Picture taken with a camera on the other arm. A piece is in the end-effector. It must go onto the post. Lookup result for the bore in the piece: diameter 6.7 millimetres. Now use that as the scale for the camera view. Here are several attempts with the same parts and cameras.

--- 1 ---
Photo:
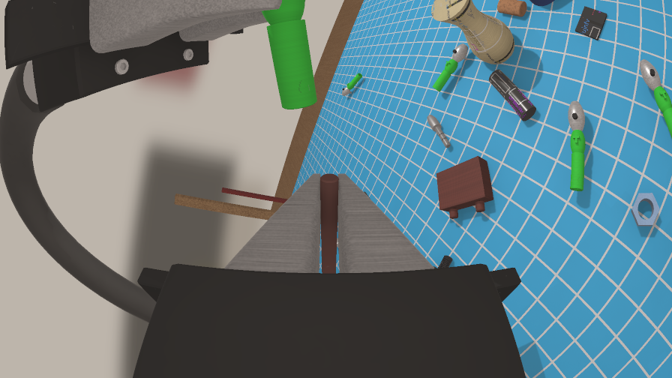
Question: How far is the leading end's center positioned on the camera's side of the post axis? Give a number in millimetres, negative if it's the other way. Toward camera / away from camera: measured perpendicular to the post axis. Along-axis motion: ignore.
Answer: 1
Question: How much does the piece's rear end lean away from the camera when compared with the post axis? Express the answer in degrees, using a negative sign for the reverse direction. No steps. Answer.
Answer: -4
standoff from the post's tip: 25 mm

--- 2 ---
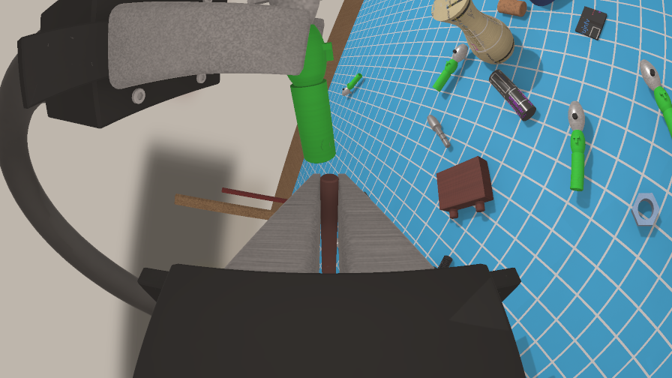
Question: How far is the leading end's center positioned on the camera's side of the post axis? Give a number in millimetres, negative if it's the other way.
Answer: -1
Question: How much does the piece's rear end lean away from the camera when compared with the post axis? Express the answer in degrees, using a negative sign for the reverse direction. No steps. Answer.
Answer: -7
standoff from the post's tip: 8 mm

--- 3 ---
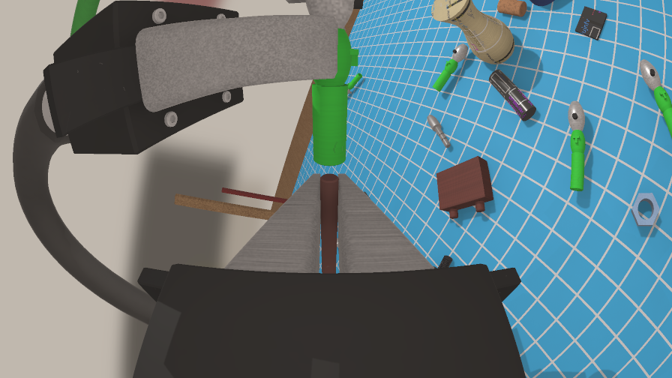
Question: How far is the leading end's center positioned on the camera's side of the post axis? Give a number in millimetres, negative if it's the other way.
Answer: 0
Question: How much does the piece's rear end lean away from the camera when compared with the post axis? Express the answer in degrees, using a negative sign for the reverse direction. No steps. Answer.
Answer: 0
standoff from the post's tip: 7 mm

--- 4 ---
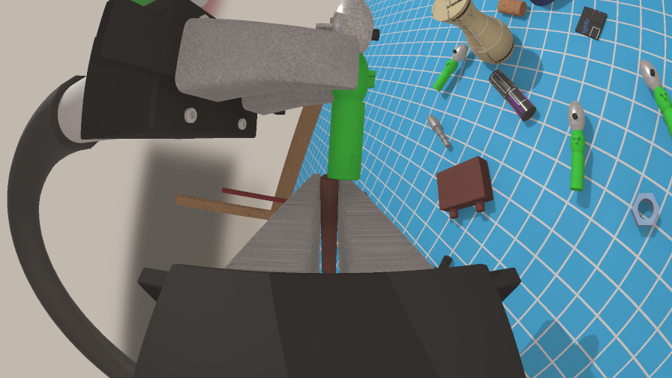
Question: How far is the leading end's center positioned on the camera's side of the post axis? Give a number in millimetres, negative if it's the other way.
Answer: 4
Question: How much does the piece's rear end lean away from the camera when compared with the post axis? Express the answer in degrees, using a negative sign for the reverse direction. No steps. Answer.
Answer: 22
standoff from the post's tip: 2 mm

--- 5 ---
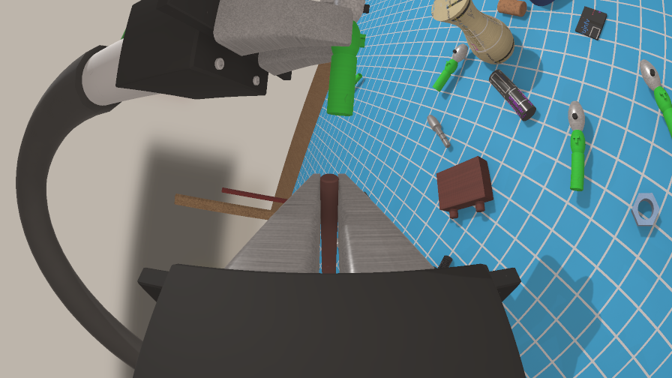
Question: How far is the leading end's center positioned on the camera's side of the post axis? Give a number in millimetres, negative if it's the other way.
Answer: -24
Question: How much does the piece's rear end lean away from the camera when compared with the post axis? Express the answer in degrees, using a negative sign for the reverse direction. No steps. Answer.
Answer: 19
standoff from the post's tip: 16 mm

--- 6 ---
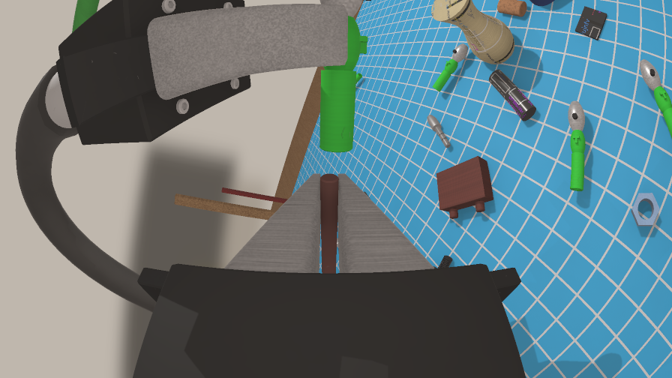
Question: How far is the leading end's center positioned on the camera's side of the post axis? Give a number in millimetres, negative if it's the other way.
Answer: 0
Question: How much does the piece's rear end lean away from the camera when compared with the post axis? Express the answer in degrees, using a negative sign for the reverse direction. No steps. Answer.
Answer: 6
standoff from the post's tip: 11 mm

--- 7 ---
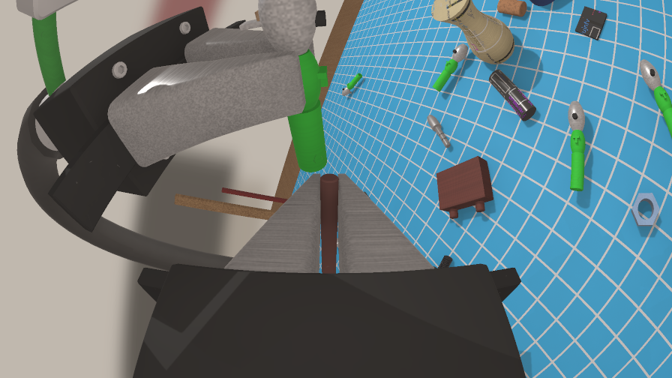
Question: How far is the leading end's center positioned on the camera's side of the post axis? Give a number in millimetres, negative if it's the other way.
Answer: -7
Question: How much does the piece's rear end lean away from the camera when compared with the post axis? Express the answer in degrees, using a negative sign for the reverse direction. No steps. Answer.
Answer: -20
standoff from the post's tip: 2 mm
